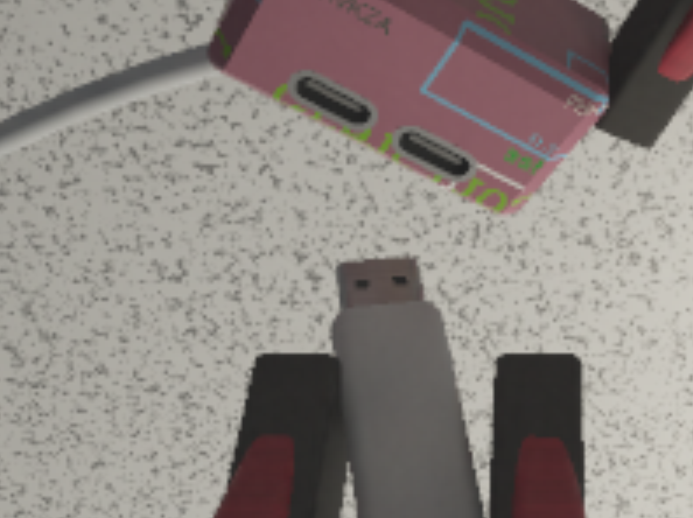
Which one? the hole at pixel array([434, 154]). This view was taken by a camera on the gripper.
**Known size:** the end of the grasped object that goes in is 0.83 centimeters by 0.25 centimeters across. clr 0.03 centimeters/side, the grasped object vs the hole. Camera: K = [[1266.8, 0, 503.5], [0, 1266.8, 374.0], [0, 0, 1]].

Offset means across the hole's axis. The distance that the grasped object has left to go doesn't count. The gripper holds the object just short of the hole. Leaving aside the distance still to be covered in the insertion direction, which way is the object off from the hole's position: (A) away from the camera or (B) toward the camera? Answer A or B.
B
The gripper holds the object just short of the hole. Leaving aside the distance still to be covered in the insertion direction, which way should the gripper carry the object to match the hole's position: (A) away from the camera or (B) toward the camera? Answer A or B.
A
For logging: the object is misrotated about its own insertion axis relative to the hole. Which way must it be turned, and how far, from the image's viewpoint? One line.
clockwise 27 degrees
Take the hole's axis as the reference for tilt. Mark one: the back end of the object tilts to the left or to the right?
right
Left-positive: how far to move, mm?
-3.9 mm
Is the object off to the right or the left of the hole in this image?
The left
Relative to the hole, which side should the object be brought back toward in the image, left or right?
Right
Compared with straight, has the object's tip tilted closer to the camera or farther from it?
Closer to the camera.
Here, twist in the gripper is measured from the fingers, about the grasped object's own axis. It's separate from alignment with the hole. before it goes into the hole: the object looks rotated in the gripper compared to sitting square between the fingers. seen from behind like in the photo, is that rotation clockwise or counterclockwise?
clockwise
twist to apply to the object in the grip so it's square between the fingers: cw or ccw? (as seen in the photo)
ccw
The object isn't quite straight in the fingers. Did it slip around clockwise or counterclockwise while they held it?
It slipped around clockwise, 7 degrees.
